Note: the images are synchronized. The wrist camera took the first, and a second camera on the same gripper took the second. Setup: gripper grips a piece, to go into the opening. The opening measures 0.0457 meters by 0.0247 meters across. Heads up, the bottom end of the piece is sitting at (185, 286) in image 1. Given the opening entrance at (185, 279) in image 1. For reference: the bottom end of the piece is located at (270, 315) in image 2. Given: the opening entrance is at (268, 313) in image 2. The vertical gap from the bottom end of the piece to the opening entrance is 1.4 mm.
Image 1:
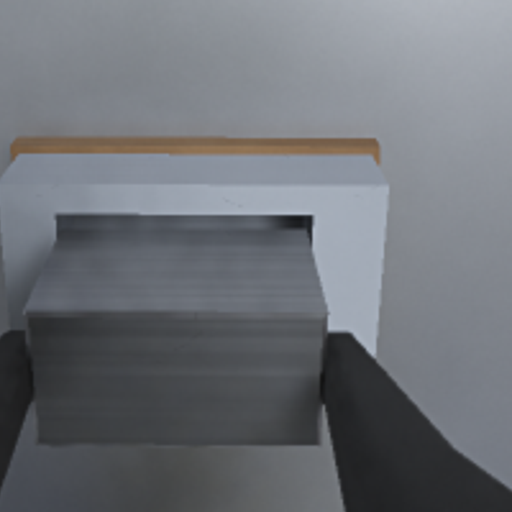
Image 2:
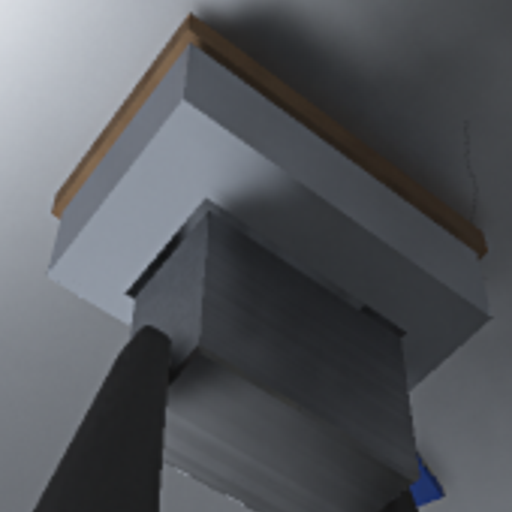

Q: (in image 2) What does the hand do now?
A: It's lined up and straight, so slide it straight in.
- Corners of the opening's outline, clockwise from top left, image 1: (55, 214), (313, 215), (307, 341), (64, 340)
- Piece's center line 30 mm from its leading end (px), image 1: (178, 358)
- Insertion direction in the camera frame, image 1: [0.00, -0.43, 0.90]
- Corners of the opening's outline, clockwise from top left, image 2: (205, 197), (407, 332), (321, 412), (124, 293)
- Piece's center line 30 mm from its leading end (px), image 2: (270, 425)
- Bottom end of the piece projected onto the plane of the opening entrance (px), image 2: (270, 310)
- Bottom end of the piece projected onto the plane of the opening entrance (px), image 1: (185, 283)
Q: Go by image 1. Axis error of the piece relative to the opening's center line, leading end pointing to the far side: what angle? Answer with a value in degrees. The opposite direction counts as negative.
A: 0
